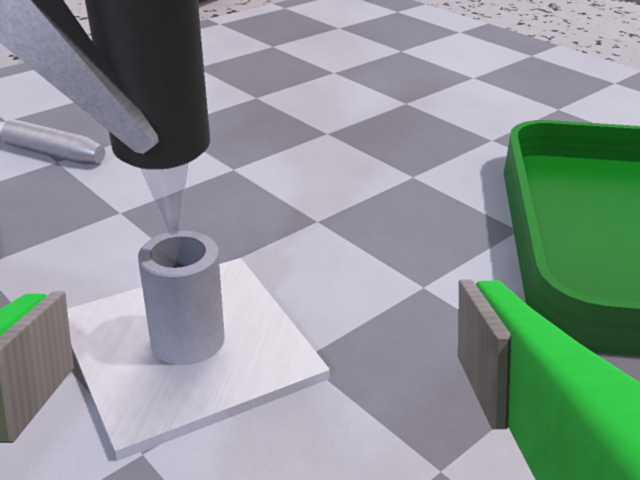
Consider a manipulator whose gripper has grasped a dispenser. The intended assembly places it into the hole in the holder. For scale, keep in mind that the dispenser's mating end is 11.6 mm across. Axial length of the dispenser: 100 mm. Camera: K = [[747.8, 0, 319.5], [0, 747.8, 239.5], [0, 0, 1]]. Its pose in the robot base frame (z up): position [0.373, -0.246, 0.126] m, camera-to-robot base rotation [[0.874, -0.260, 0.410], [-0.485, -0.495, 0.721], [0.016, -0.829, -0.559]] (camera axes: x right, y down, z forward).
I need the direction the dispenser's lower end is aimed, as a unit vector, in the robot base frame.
[0.03, 0.05, -1.00]

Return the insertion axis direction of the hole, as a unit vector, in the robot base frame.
[0.00, 0.00, -1.00]

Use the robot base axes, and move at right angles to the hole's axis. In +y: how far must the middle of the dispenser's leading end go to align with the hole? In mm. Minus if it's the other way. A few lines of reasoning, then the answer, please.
Move right ≈ 0.5 mm, along [0.96, -0.28, 0.00]
Move away from the camera ≈ 1.1 mm, along [0.28, 0.96, 0.00]
y: 0.5 × -0.28 + 1.1 × 0.96 = 0.9 mm
Answer: 0.9

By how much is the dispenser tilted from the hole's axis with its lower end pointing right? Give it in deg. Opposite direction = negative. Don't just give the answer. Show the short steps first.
Lower end at [173, 231]
30 mm back along its center line: [156, 108]
If it were straight, that would be at [159, 104]
The difference has a component of 2.8 px left
At about 5.21 px/mm, that's 2.8 / 5.21 = 0.5 mm
Its back end leans asin(0.5 / 30) = 1° that way, so its lower end points right
Answer: 1

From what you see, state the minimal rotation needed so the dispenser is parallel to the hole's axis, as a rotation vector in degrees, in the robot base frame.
[-3, 2, 0]

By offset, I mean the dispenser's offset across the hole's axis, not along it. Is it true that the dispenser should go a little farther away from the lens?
Yes

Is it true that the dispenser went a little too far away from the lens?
No

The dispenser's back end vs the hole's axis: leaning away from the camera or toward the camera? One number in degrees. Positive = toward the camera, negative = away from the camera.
4

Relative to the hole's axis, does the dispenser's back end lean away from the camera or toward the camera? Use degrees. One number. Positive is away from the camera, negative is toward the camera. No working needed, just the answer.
-4

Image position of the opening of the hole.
[178, 251]

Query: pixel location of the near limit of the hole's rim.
[180, 267]

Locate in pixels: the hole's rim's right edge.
[205, 248]

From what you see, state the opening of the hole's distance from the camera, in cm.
17.1 cm

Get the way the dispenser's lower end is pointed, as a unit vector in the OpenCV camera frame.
[-0.01, 0.79, 0.61]

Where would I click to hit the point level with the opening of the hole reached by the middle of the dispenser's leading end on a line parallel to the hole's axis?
[176, 254]
